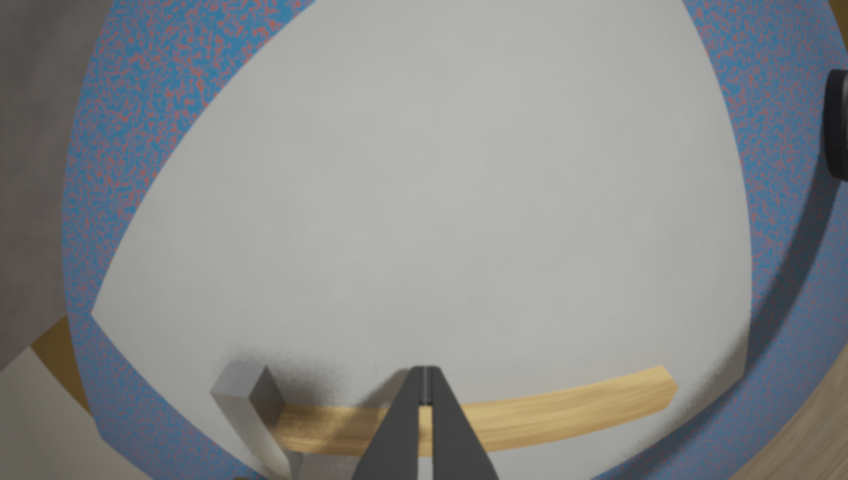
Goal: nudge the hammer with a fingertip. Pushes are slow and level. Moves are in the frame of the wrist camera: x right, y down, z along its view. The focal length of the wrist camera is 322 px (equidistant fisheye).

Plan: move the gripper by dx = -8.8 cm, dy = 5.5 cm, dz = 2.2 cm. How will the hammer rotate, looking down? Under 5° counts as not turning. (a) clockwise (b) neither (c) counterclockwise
b

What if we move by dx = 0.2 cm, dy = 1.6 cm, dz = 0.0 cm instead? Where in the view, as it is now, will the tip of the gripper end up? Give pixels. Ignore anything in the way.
[430, 400]

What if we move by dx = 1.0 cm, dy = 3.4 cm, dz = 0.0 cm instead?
[447, 432]

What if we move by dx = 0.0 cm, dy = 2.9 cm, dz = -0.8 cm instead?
[425, 433]

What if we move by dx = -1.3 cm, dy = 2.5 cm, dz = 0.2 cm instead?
[397, 414]

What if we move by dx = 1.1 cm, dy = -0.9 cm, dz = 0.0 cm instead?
[452, 349]

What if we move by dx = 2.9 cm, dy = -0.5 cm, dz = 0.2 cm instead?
[491, 353]
